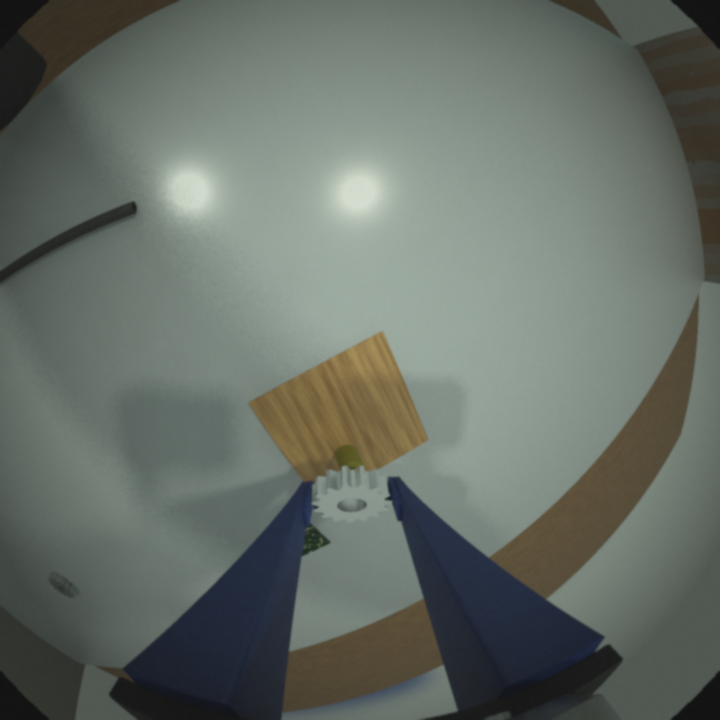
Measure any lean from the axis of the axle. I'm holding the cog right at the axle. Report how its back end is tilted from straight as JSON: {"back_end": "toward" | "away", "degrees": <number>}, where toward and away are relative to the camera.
{"back_end": "away", "degrees": 14.7}

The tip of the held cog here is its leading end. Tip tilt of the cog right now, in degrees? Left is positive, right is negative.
-15.2°

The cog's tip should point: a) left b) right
a

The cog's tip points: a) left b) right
b

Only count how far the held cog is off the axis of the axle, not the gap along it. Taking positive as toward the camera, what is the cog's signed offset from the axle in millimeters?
+4 mm

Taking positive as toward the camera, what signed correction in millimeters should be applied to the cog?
-4 mm

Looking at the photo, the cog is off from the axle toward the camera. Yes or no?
Yes

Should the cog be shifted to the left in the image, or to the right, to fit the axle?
It should be shifted to the right.

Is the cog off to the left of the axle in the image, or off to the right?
It's off to the left.
